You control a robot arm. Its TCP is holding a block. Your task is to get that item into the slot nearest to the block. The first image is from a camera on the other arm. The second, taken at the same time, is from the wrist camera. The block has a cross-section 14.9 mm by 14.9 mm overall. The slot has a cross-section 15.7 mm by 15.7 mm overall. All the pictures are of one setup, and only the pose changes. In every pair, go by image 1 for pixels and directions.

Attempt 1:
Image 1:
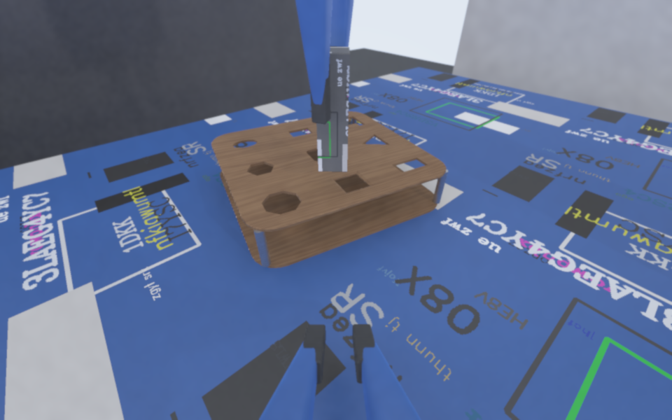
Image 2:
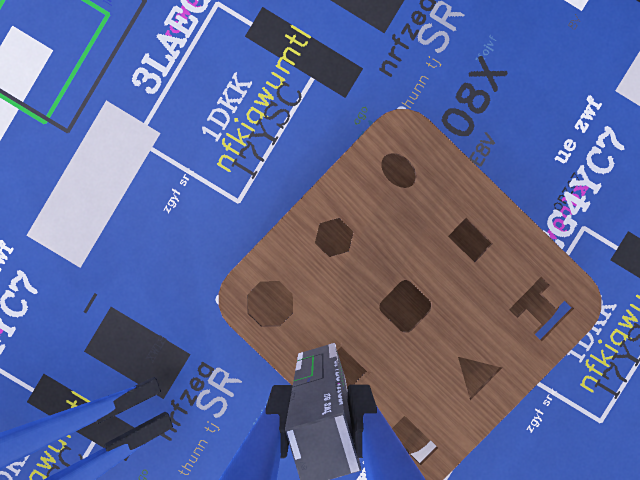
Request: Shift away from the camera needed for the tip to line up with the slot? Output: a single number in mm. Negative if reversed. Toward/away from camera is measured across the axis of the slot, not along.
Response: 5.8
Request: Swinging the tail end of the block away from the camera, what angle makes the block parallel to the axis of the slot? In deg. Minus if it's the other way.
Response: 0
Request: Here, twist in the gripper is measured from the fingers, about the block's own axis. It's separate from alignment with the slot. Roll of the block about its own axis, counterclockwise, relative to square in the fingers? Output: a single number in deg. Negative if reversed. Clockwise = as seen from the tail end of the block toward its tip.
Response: 16
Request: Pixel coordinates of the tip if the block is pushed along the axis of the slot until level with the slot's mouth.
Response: (333, 186)

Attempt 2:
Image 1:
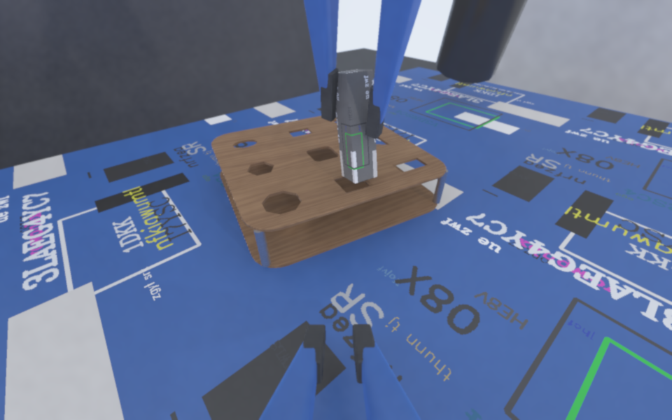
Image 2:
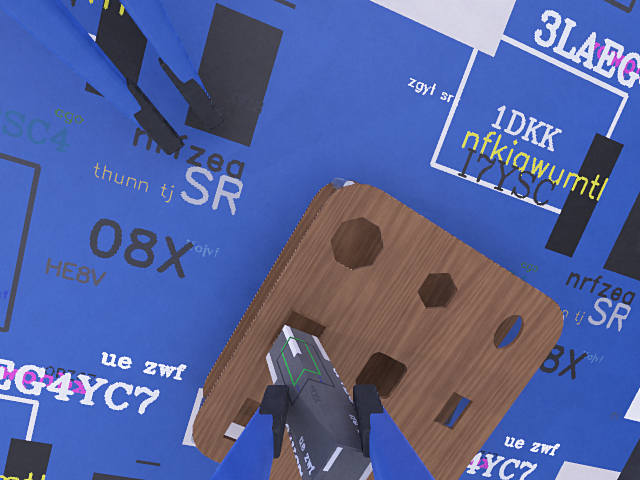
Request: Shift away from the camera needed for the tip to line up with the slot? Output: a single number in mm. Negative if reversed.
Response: -0.5
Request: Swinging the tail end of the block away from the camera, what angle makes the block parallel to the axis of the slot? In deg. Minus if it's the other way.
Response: -10
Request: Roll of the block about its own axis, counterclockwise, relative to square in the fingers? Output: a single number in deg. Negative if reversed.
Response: -32
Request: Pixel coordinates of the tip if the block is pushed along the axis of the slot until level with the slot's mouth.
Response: (359, 181)

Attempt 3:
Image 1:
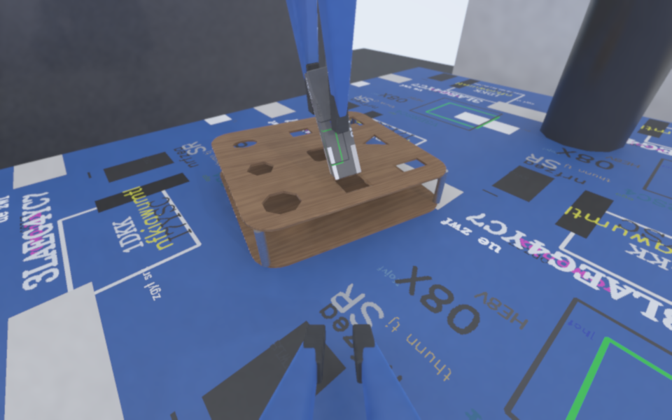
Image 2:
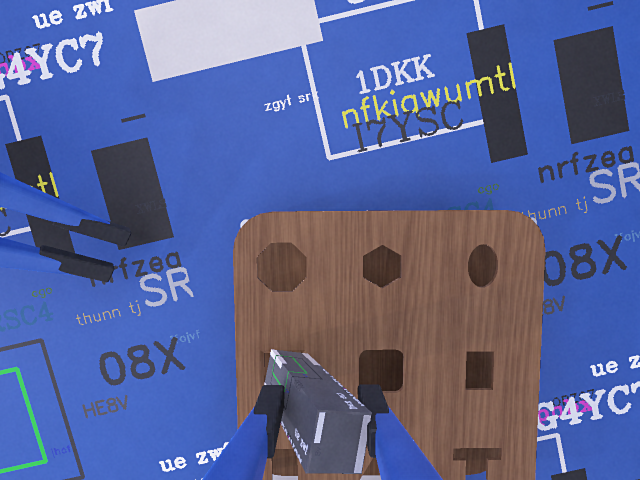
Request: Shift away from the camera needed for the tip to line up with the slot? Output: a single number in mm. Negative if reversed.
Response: 0.4
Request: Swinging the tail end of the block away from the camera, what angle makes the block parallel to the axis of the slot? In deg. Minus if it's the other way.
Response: -14
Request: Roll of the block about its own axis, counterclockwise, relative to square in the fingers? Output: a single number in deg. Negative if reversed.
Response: -12
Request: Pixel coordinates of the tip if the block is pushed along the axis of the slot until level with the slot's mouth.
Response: (345, 181)

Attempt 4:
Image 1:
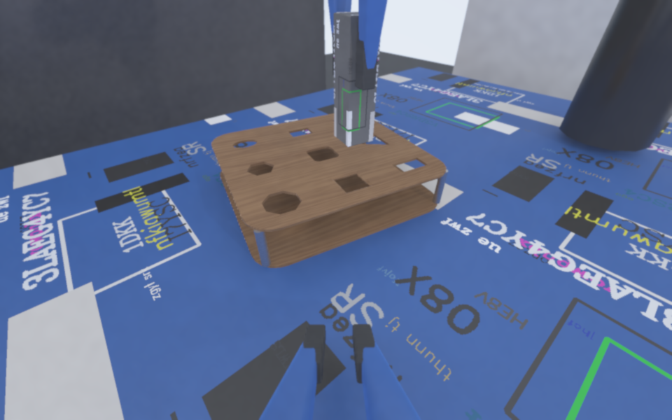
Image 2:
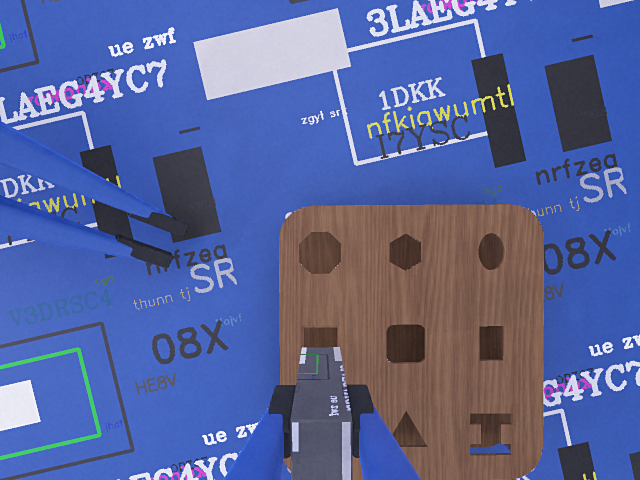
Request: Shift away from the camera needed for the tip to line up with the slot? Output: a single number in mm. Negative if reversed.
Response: 0.0
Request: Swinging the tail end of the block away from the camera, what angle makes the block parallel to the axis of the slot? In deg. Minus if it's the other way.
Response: 0
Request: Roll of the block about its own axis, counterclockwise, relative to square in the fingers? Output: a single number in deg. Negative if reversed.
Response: 0
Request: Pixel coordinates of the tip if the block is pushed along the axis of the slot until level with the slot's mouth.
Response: (351, 181)
